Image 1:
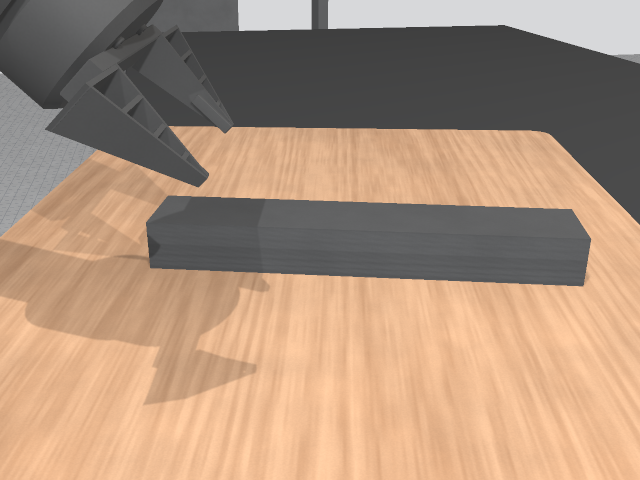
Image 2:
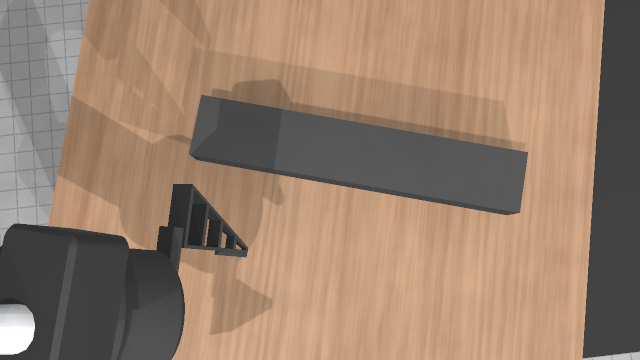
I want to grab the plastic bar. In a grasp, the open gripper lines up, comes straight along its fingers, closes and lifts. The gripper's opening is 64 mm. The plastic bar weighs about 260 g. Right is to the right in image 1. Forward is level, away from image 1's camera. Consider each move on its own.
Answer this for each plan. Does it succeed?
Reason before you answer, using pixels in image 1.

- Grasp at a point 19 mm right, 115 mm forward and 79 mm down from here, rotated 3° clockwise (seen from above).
Open fingertips: (276, 250) and (289, 208)
Their height above the table: 18 mm
Way in: clear.
The fingers overlap it by 15 mm from their tips.
Width at the pads: 44 mm
Once gripped, the pads press on it head-on.
Weight: about 260 g
Center of mass: (363, 238)
The pads can hold that.
Answer: Yes.

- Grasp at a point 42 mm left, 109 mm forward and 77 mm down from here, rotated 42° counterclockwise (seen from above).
Open fingertips: (147, 212) and (206, 245)
Their height above the table: 20 mm
Way in: clear.
The fingers overlap it by 13 mm from their tips.
They meet a corner or a slope.
That's too steep for friction to hold.
Answer: No.

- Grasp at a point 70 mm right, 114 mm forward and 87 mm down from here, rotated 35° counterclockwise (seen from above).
Open fingertips: (339, 224) and (408, 261)
Their height above the table: 10 mm
Way in: a finger hits the plastic bar at (308, 202).
Answer: No.
